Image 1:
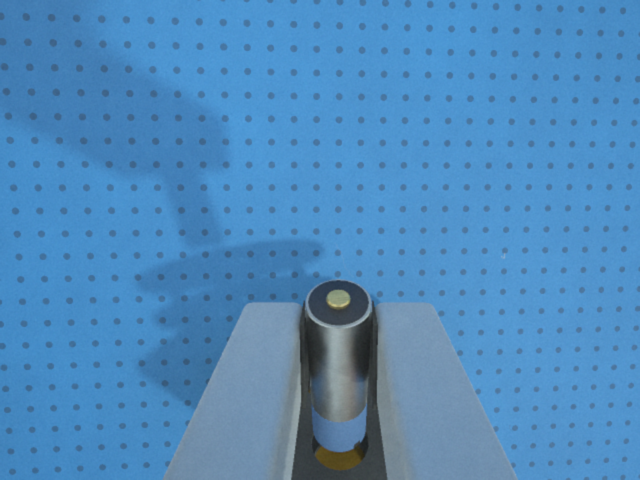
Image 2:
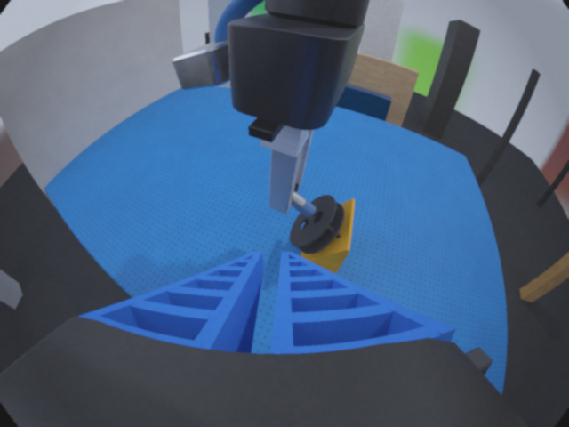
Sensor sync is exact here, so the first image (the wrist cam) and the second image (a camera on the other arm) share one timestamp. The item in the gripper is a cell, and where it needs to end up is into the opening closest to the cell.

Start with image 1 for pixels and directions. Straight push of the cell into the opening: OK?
Not yet. Tilt the cell's rear end 5 degrees toward the viewer, pivoting on its tip. Then guide it straight in.
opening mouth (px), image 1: (339, 441)
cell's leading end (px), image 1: (339, 427)
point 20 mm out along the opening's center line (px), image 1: (339, 407)
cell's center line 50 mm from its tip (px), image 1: (338, 301)
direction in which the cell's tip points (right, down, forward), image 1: [0.03, 0.76, 0.65]
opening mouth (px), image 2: (317, 217)
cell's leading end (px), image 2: (311, 212)
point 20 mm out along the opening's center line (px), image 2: (304, 206)
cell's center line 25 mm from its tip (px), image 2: (293, 199)
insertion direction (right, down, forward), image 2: [0.73, 0.59, 0.34]
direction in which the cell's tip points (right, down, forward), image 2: [0.78, 0.56, 0.27]
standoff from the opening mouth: 8.9 mm
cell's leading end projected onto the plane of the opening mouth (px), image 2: (317, 217)
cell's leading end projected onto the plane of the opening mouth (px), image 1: (339, 442)
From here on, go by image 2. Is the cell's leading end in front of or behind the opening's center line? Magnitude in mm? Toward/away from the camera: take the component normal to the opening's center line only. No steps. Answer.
in front, 0.3 mm
